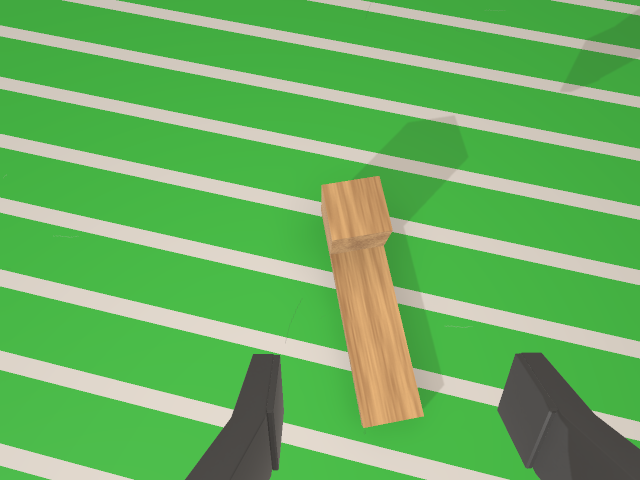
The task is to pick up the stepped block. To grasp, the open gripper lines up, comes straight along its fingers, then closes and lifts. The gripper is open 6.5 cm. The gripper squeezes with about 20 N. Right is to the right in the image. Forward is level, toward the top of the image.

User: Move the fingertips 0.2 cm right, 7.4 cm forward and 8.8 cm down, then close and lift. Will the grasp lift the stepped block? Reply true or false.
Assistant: false

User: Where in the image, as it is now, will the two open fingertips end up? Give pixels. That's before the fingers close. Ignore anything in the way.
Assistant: [304, 235] and [416, 235]

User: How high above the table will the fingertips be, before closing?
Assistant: 4.1 cm
